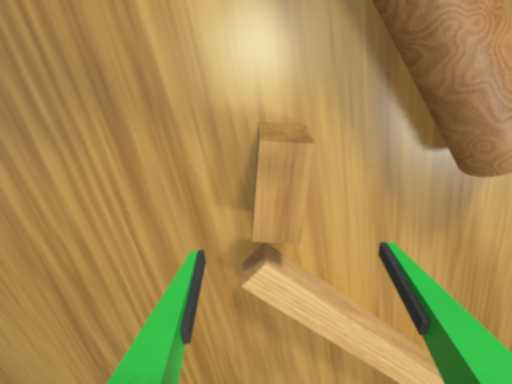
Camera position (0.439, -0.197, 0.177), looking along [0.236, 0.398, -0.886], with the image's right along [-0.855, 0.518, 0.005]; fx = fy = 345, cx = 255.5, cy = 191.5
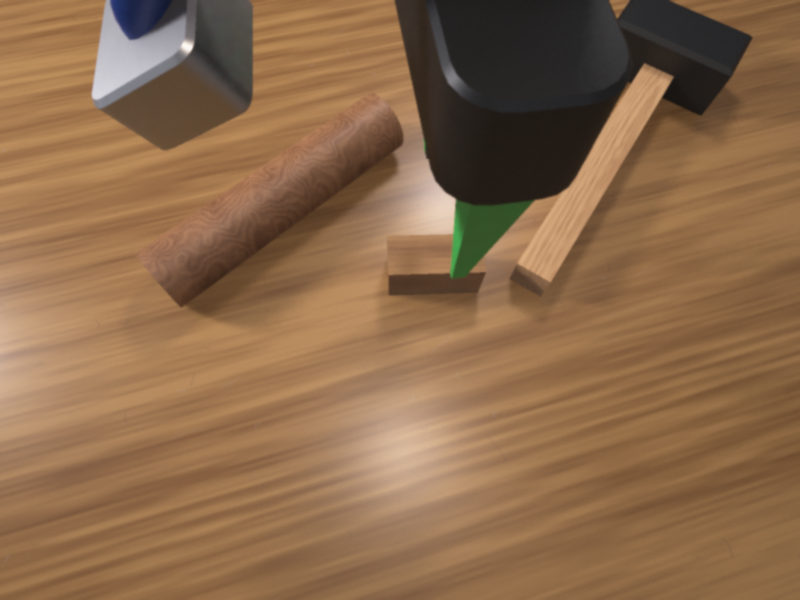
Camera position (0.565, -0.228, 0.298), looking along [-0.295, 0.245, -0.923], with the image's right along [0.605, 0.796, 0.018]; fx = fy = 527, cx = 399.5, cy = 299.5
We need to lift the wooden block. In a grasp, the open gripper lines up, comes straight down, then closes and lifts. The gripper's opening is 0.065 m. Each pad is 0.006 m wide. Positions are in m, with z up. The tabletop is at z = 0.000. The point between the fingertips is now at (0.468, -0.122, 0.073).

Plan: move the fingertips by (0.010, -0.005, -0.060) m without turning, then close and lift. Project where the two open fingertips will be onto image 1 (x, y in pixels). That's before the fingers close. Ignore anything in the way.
(198, 185) and (321, 179)

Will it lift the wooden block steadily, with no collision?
Yes.

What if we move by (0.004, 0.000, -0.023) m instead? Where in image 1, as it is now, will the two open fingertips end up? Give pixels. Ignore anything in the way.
(204, 226) and (353, 220)

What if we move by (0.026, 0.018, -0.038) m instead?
(192, 254) and (319, 249)

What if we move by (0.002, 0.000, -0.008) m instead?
(202, 245) and (365, 238)

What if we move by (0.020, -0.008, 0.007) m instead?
(145, 274) and (325, 267)

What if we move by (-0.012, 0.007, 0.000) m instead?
(241, 253) and (416, 246)

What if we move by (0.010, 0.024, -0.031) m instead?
(224, 258) and (358, 252)

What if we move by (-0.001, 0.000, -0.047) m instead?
(219, 195) and (350, 189)

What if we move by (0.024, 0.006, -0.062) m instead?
(190, 211) and (307, 206)
